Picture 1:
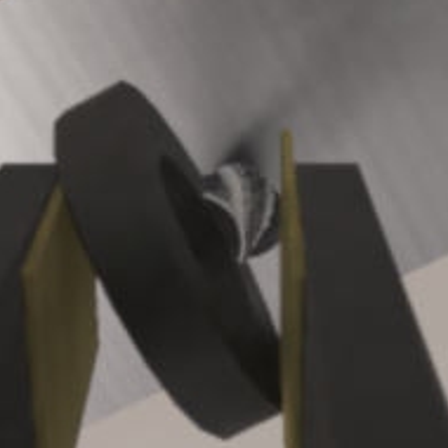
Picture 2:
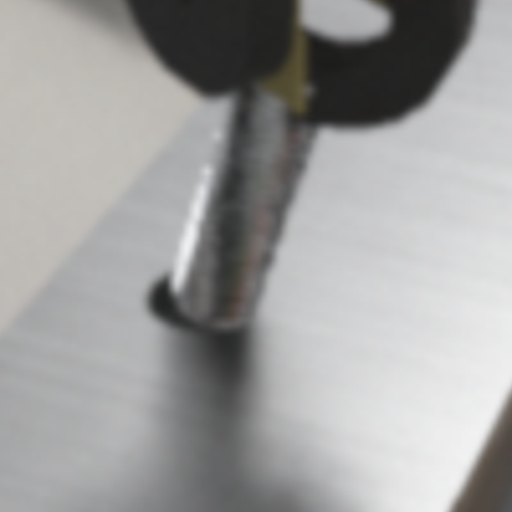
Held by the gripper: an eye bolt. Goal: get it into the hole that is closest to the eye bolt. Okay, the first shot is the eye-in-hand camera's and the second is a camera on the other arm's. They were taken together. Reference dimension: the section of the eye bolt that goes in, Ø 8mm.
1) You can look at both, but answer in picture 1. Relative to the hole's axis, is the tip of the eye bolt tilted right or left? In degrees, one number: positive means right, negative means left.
6
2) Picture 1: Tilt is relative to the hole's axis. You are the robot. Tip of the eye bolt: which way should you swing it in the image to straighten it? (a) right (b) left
b
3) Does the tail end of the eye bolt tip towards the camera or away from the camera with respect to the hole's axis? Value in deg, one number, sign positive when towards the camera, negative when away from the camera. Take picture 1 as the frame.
17
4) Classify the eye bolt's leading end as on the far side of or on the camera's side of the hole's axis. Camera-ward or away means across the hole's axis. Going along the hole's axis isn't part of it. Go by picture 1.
camera's side
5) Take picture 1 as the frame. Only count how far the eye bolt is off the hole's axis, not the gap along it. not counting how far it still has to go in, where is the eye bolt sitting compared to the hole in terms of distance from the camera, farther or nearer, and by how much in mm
nearer, 2.3 mm
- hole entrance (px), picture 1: [243, 218]
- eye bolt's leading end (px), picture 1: [235, 202]
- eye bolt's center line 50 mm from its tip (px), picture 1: [151, 284]
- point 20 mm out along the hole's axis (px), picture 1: [242, 308]
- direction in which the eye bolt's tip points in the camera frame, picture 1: [0.09, -0.11, 0.99]
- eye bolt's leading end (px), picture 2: [216, 296]
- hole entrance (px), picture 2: [196, 297]
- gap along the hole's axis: 1.2 mm
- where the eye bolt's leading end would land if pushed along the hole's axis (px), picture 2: [217, 307]
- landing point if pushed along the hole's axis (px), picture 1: [236, 197]
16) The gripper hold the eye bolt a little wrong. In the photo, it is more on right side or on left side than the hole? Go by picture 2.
Right side
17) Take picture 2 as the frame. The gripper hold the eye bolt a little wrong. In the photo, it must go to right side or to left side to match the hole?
Left side
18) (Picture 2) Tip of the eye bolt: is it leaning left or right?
Left.
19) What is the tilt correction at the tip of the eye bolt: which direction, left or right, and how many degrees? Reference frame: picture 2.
Right, 13°
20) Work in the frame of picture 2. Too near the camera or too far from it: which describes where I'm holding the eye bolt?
Too near the camera.
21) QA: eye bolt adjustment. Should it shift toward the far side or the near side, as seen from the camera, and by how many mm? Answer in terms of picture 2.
Far side, 1.6 mm
